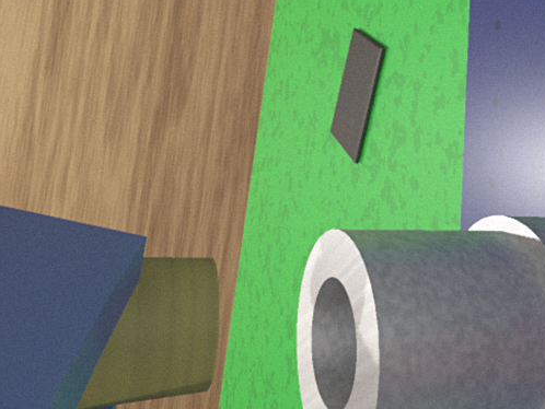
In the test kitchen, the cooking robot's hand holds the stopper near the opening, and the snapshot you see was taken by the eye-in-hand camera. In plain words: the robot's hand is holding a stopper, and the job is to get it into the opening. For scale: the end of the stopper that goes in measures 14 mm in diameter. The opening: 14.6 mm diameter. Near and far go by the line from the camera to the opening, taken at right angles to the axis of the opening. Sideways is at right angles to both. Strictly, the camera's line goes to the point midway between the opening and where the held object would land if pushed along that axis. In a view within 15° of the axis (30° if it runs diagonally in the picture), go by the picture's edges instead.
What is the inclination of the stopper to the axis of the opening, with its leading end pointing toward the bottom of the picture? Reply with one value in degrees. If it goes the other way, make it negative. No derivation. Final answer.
-1
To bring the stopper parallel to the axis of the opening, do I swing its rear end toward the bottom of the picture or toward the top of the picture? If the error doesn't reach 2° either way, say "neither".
neither
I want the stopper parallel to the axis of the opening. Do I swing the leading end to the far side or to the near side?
far side
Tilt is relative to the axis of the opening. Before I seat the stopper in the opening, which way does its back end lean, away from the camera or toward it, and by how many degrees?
Away from the camera, by 3 degrees.
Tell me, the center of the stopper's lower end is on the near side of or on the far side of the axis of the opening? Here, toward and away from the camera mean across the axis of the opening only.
near side
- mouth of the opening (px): [332, 342]
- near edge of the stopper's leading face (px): [219, 319]
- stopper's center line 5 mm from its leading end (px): [160, 325]
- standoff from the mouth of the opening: 15.6 mm
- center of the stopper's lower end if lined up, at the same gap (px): [201, 351]
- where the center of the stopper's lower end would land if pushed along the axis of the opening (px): [339, 315]
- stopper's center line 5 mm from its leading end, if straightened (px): [161, 324]
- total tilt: 3°
